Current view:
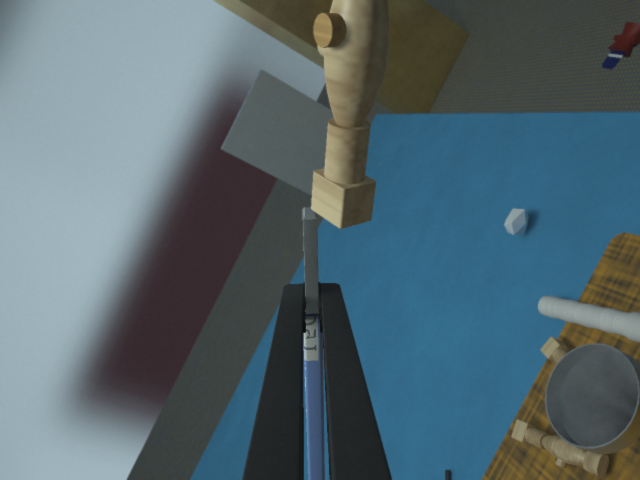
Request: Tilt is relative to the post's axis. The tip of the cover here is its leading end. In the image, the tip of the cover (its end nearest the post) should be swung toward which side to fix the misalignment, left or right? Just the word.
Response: right
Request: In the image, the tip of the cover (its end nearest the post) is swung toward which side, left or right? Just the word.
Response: left
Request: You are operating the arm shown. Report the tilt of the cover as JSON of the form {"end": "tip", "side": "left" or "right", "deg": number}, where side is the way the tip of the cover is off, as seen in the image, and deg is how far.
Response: {"end": "tip", "side": "left", "deg": 5}
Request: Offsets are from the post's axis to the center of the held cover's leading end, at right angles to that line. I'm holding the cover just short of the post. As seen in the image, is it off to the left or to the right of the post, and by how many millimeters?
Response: To the right, 8.3 mm
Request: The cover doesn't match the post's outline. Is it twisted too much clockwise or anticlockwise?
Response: anticlockwise
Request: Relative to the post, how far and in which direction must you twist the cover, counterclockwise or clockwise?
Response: Twist it 34° clockwise.
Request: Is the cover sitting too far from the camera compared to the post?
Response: No
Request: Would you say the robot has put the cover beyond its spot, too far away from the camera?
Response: No
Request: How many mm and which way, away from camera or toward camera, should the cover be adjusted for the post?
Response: 9.1 mm away from the camera.
